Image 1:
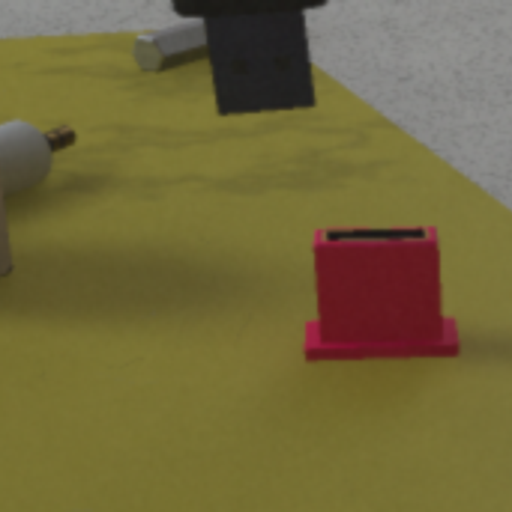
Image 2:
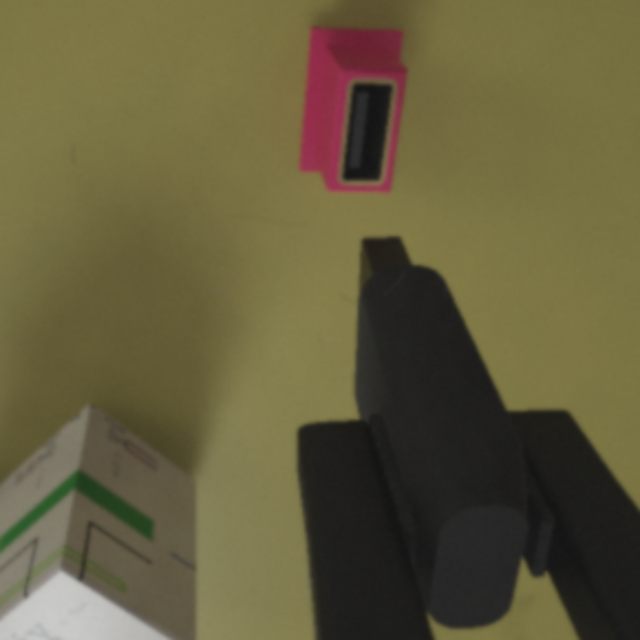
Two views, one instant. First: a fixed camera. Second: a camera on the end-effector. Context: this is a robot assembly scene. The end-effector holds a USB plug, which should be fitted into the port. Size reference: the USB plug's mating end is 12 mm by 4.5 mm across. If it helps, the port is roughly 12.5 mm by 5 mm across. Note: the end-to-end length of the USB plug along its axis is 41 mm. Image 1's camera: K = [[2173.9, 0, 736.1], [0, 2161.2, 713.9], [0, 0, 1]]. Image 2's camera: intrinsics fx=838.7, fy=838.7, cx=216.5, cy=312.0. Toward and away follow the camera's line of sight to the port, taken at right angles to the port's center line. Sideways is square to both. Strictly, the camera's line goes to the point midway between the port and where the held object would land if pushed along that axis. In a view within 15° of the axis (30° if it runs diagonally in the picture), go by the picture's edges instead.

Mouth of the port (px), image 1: (375, 234)
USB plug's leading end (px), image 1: (266, 108)
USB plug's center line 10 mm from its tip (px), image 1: (255, 25)
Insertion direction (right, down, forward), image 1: [-0.02, 0.89, 0.46]
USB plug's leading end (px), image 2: (377, 282)
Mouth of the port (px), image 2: (366, 133)
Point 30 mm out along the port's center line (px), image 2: (424, 231)
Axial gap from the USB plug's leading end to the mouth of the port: 16.2 mm
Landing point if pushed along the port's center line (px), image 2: (354, 225)
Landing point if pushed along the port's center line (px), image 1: (276, 236)
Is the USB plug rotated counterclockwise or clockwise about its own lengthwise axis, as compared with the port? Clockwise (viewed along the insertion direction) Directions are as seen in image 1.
Counterclockwise
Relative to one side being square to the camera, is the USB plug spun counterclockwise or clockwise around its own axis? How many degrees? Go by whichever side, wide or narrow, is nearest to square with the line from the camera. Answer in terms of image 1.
Counterclockwise, 1 deg
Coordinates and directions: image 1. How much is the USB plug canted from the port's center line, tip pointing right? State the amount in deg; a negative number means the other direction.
3
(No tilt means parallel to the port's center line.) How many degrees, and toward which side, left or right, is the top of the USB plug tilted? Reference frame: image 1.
3 degrees, left
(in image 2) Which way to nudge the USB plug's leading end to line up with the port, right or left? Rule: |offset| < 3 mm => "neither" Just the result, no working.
Right
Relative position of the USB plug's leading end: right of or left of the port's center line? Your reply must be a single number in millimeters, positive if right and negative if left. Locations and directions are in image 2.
-6.5
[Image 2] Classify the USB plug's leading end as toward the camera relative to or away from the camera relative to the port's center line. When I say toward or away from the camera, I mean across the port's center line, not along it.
Away
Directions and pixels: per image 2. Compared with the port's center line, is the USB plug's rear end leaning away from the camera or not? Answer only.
Yes
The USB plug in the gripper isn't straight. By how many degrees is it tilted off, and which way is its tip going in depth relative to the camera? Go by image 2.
3°, tip toward the camera
